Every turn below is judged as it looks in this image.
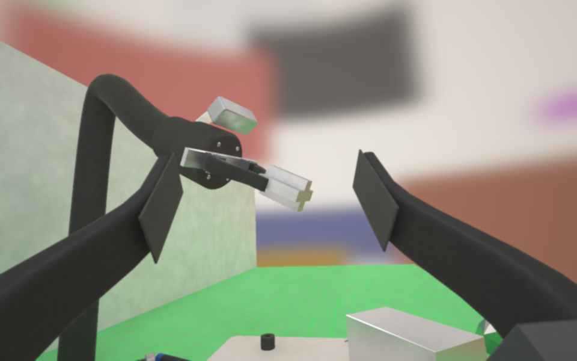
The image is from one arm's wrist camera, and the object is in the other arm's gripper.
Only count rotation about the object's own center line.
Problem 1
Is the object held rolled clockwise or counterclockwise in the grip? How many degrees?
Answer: Counterclockwise, 1.2°
